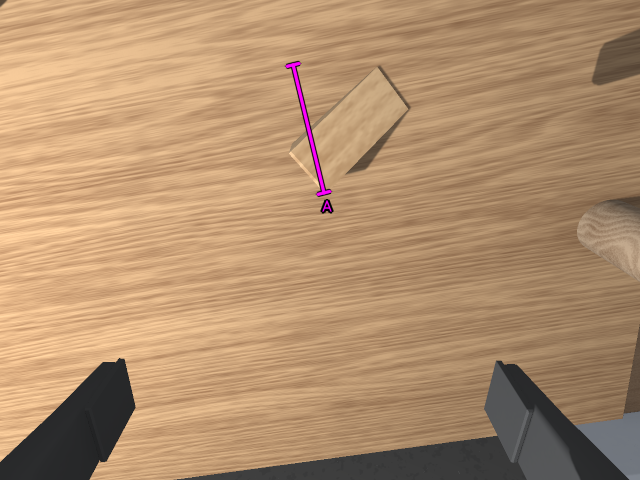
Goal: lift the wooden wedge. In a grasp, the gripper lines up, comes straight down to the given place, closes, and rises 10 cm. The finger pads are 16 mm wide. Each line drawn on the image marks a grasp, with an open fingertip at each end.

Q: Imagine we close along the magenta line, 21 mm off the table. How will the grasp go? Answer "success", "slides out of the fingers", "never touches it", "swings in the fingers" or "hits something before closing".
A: success
